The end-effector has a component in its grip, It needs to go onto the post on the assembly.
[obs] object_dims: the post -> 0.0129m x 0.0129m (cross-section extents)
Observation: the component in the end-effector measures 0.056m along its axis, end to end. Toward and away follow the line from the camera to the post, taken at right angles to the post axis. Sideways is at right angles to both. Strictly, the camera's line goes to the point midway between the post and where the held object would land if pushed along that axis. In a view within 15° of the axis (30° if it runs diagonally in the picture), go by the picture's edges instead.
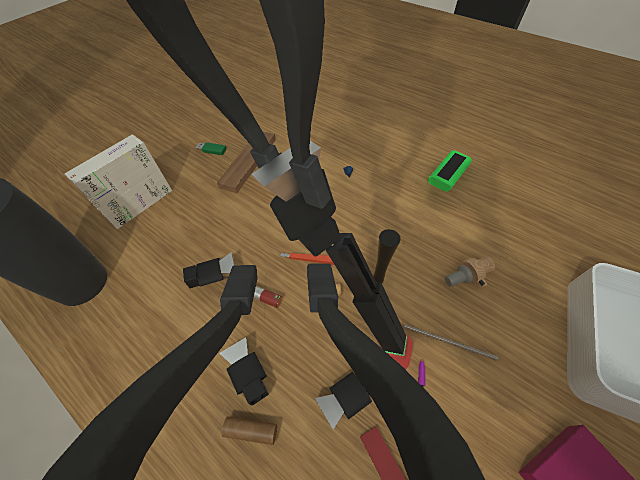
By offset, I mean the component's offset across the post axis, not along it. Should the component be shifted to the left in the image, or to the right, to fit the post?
It should be shifted to the right.

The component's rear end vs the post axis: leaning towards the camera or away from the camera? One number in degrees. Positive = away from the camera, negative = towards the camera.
-6.6

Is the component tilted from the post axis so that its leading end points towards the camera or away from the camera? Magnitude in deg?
away, 6.6°

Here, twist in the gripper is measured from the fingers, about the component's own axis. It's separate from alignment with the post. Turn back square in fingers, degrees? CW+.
-19.7°

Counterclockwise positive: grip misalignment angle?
-19.7°

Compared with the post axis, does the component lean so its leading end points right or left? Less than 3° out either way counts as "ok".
left

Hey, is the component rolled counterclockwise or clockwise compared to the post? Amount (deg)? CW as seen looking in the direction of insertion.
clockwise, 36.7°

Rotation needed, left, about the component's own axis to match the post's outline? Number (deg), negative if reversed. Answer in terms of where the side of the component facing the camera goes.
-36.7
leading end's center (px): [319, 238]
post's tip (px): [338, 241]
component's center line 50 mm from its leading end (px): [290, 171]
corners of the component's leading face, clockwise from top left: [297, 238], [322, 219], [342, 237], [315, 257]
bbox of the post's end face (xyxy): [326, 232, 351, 251]
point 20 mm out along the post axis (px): [326, 219]
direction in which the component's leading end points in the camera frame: [0.26, 0.58, 0.77]
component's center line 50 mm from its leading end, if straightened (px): [277, 170]
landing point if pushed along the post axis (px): [325, 247]
